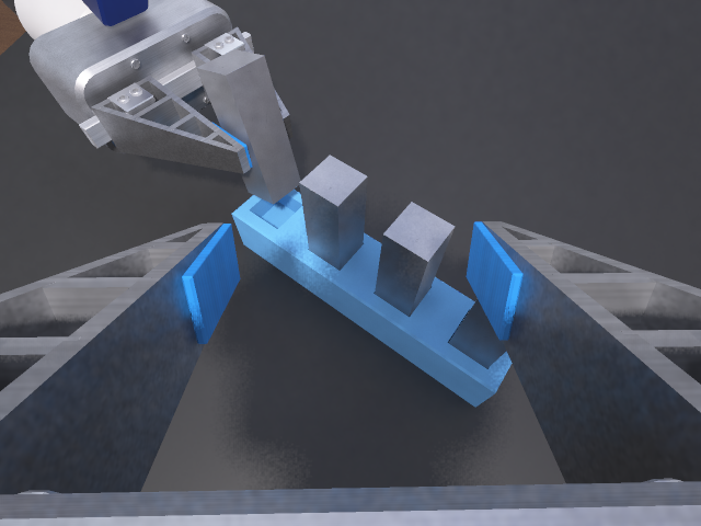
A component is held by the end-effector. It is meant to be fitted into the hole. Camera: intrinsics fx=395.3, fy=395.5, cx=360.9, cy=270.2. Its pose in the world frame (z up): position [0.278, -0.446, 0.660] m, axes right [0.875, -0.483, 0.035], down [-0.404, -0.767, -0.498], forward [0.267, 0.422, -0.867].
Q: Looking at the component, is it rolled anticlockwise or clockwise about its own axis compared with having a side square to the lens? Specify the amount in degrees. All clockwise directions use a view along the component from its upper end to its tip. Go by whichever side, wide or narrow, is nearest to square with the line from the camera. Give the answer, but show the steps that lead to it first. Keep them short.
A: Across its tip, its midline runs from (260, 198) to (288, 177)
Square to the camera, that would run from (256, 193) to (293, 182)
So it's rolled about 31° anticlockwise
Answer: 31° anticlockwise
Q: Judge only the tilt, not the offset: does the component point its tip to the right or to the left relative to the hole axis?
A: right
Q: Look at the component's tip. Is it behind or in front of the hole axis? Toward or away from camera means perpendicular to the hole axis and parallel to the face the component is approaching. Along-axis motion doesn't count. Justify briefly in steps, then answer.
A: Tip at (274, 187), hole at (276, 207)
Gap along the axis ≈ 15.9 mm
Pushed straight in, it lands at (278, 204)
Its miss has a component of 2.7 px away from the viewer
Scale that way ≈ 1.19 px/mm
Offset = 2.7 / 1.19 = 2.3 mm
Answer: behind
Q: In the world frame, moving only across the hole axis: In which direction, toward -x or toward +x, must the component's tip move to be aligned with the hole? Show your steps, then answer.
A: Move to the right ≈ -2.0 mm, along [0.98, -0.22, 0.00]
Move away from the viewer ≈ -2.3 mm, along [0.22, 0.98, 0.00]
x: -2.0 × 0.98 + -2.3 × 0.22 = -2.5 mm
Answer: -x
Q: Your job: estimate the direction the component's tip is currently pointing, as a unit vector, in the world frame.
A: [0.04, -0.26, -0.96]
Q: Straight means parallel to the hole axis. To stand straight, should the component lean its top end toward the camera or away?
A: toward
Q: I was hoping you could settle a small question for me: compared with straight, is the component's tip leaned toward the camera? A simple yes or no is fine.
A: Yes
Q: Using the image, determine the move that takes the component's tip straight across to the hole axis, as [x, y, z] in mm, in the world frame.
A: [-2.4, -1.8, 0.0]
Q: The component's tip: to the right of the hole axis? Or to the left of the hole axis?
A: right
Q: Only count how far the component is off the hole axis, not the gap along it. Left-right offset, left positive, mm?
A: -2.0 mm
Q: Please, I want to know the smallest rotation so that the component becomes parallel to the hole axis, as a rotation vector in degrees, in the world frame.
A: [15, 2, 0]
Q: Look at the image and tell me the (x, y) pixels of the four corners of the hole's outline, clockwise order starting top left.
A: (248, 210), (275, 187), (303, 204), (277, 229)
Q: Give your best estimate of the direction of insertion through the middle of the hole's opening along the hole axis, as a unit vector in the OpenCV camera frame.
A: [-0.03, 0.50, 0.87]
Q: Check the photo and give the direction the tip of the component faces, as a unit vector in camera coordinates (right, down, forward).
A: [0.13, 0.67, 0.74]
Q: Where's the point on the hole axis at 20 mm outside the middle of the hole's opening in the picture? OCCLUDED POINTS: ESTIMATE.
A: (271, 186)
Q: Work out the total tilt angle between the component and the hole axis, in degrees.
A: 15
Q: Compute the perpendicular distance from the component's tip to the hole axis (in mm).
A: 3.0
